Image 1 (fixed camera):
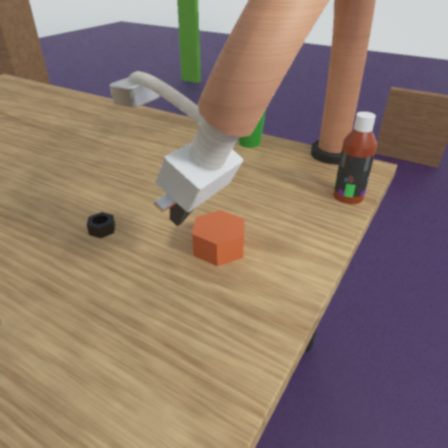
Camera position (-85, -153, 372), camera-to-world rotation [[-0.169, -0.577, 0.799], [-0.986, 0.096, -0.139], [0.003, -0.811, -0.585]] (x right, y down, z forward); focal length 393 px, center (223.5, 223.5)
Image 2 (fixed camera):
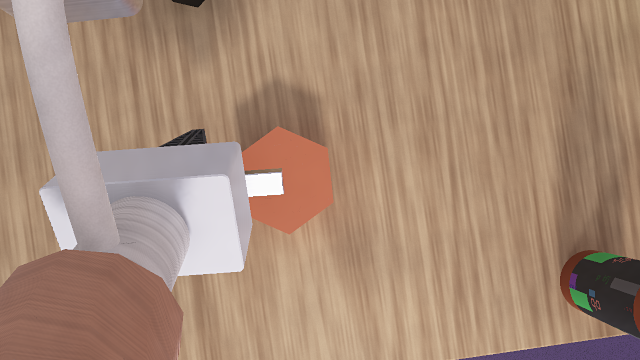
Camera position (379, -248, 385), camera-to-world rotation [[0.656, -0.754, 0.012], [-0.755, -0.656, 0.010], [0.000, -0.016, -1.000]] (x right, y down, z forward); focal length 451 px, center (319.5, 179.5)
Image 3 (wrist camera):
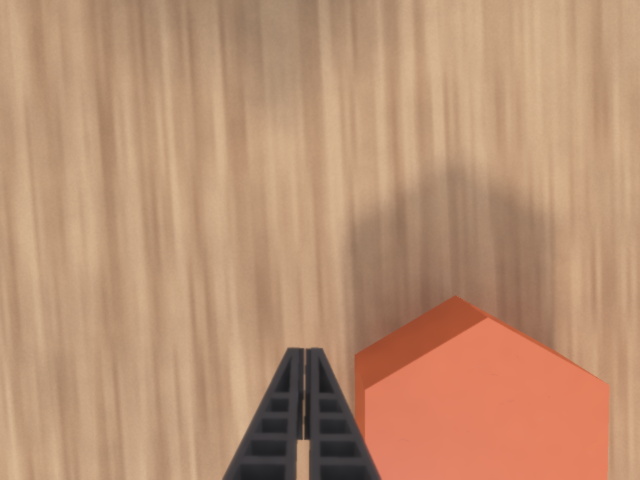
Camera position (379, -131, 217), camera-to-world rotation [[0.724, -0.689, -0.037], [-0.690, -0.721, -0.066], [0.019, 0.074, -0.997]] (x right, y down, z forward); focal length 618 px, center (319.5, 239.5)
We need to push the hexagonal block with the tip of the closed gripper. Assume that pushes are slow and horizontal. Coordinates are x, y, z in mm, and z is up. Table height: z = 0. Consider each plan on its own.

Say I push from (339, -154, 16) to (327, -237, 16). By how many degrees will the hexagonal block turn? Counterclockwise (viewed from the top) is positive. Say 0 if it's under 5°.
28

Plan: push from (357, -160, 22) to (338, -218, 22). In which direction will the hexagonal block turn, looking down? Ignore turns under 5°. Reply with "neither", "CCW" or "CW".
CCW
